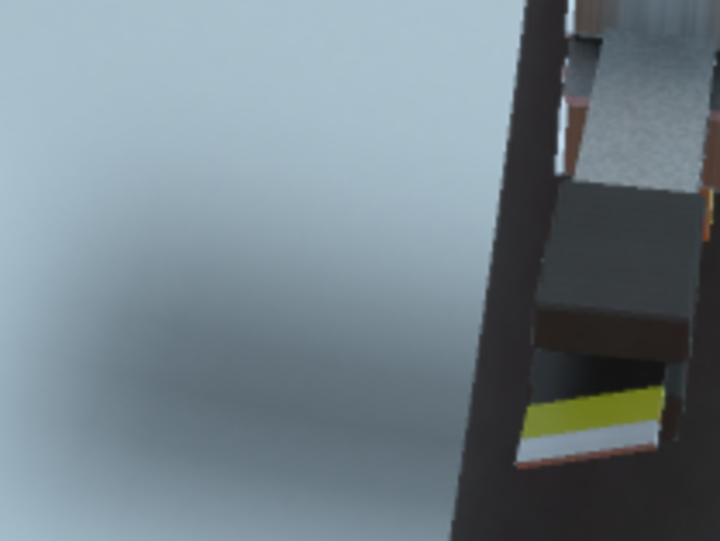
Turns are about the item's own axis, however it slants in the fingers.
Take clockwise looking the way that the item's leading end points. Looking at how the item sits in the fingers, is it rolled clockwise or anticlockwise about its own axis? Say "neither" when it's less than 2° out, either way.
Clockwise
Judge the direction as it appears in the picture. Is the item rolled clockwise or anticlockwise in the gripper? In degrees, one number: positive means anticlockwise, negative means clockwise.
17.8
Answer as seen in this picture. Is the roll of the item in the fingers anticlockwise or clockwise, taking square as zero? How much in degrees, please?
17.8° anticlockwise
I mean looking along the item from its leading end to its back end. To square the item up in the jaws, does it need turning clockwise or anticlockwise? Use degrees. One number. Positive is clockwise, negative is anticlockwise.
17.8
